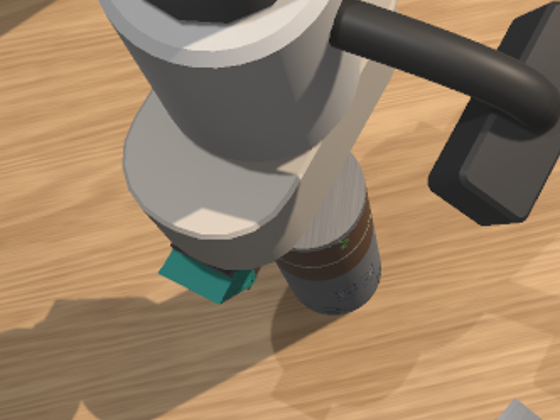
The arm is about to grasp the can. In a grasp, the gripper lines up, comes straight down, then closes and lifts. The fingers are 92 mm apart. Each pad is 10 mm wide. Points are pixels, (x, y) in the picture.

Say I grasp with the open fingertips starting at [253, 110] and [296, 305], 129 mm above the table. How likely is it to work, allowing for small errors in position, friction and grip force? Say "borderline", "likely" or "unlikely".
borderline
